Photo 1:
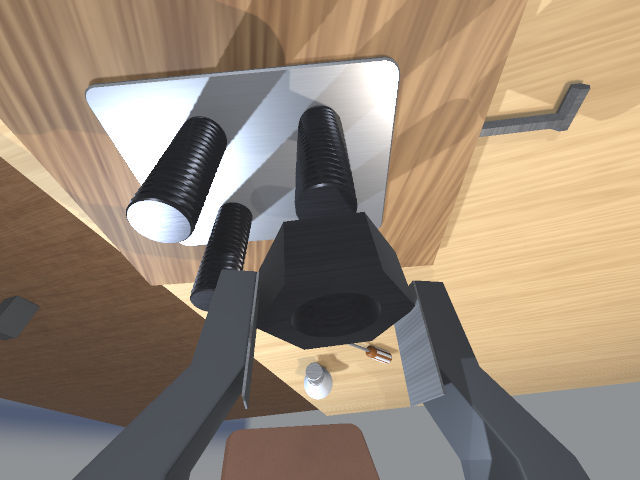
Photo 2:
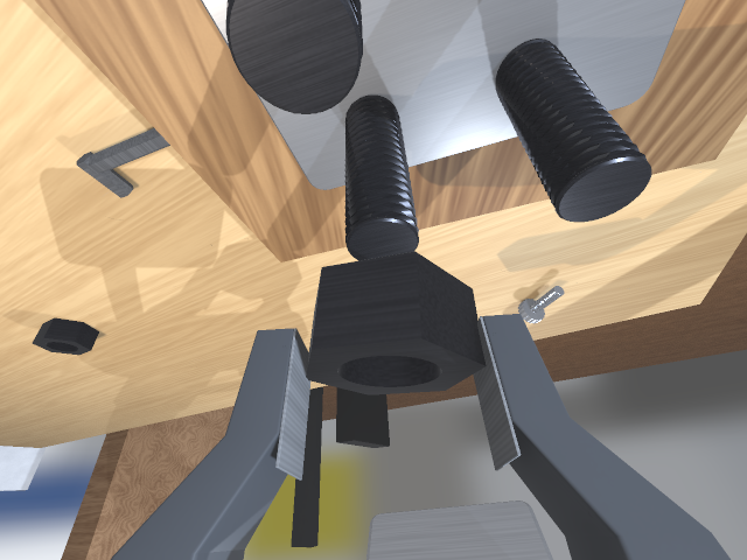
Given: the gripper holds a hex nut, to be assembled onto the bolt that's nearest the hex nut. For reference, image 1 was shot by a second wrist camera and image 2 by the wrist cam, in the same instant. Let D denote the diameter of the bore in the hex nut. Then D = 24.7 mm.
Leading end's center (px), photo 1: (327, 259)
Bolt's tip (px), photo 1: (326, 210)
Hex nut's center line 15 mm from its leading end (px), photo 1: (333, 300)
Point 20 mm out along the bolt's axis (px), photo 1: (329, 251)
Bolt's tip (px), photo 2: (382, 245)
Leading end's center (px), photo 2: (388, 299)
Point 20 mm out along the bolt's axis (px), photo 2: (387, 300)
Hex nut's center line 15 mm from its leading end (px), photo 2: (389, 351)
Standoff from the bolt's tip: 0.0212 m
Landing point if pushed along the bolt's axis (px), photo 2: (383, 239)
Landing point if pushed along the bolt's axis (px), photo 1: (324, 216)
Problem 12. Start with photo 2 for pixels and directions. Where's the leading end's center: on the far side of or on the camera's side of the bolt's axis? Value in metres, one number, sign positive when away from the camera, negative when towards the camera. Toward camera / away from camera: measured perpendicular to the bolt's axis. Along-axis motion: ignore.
-0.0029
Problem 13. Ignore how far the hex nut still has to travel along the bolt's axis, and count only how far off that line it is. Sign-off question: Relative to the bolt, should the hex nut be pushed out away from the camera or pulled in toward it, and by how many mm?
Out away from the camera, 2.9 mm
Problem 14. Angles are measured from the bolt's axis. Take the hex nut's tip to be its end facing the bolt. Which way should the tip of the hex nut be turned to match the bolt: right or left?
Left
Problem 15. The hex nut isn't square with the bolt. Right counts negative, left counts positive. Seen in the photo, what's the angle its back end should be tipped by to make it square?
-4°
